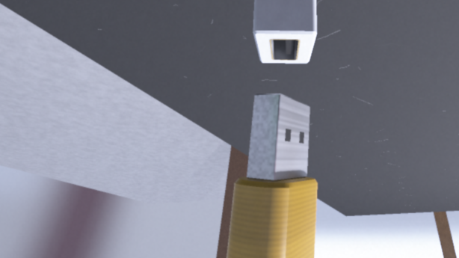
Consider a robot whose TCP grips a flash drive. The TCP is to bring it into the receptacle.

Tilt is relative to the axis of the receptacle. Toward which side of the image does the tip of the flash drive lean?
Right

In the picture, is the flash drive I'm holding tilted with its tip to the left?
No

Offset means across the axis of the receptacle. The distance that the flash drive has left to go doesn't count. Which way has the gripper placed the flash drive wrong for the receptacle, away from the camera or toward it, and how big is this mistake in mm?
Toward the camera, 5.2 mm.

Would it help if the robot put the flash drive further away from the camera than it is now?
Yes
